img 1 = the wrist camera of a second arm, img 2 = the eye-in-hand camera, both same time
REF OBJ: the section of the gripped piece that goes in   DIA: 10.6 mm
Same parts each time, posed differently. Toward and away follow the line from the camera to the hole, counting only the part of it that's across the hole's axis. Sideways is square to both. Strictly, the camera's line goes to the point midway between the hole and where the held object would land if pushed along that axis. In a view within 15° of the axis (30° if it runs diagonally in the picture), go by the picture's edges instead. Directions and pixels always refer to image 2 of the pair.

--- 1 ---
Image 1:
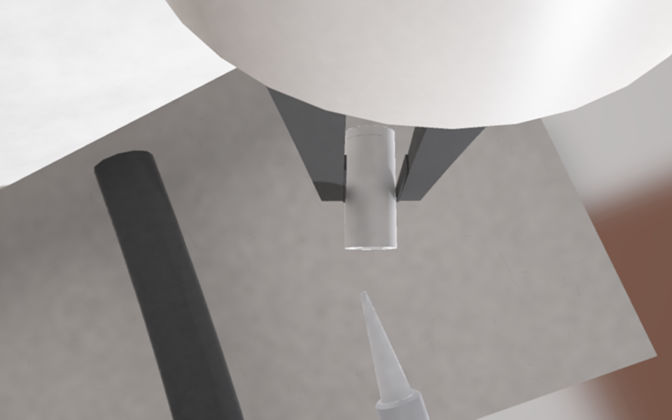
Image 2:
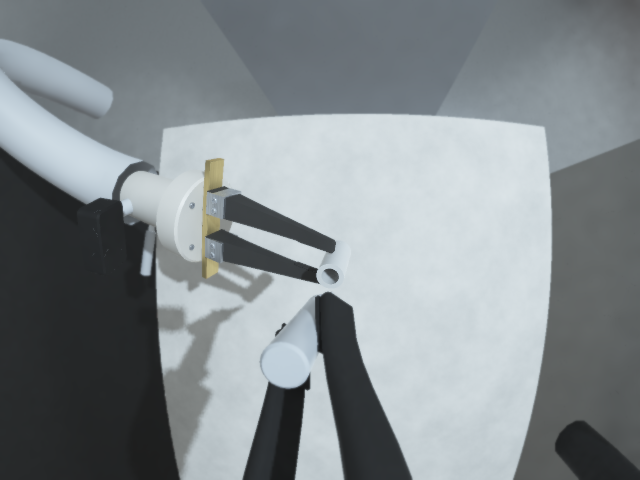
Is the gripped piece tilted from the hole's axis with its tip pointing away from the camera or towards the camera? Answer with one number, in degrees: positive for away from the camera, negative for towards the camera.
17.2
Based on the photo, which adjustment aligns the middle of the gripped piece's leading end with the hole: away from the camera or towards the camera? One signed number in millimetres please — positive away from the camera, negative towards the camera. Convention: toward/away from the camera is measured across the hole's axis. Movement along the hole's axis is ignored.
-2.2
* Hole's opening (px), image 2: (330, 276)
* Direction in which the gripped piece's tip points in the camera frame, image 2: [0.17, -0.08, 0.98]

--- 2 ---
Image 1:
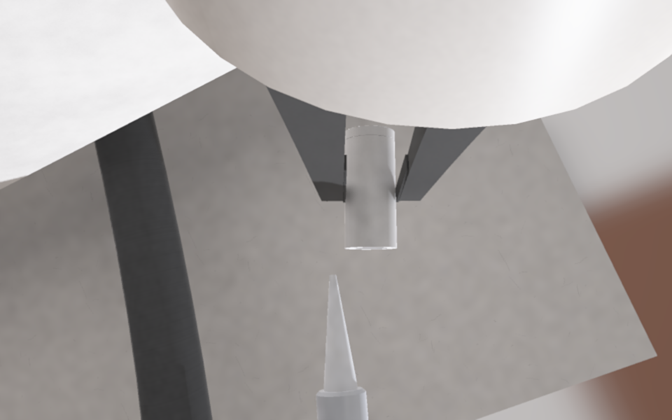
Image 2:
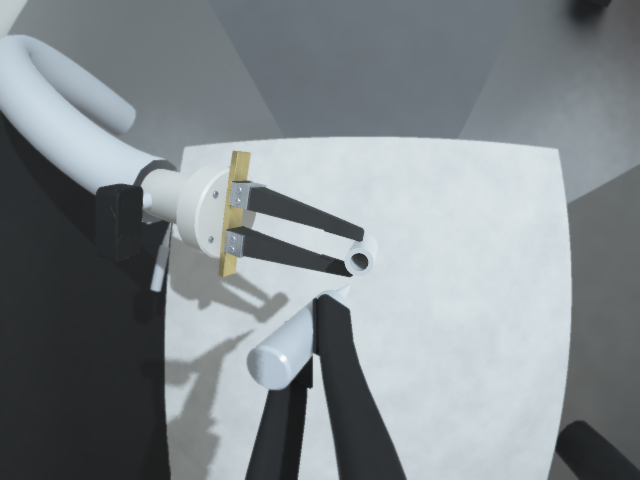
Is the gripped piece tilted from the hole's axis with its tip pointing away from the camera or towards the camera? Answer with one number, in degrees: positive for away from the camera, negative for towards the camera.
2.7
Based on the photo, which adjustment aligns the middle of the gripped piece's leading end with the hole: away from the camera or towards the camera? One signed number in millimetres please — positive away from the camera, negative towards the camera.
-12.8
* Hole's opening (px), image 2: (359, 262)
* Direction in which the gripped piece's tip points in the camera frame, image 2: [0.32, -0.14, 0.94]

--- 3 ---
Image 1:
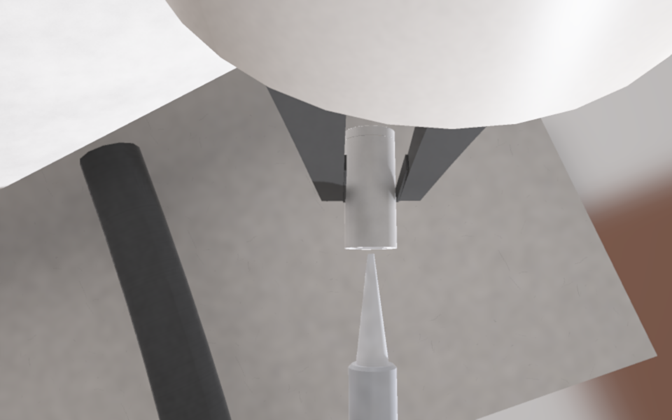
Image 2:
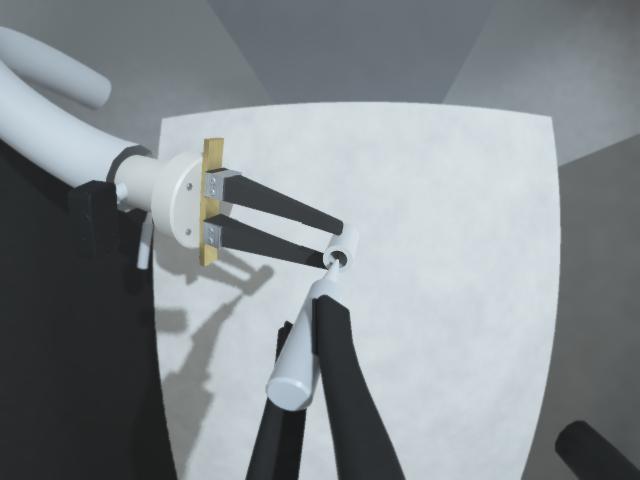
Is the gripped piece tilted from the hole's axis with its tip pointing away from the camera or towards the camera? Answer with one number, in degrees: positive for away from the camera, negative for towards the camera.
0.0
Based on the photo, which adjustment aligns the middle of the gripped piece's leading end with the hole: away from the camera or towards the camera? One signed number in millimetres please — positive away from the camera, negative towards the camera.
0.0
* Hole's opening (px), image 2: (337, 259)
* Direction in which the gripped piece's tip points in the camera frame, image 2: [0.19, -0.38, 0.91]
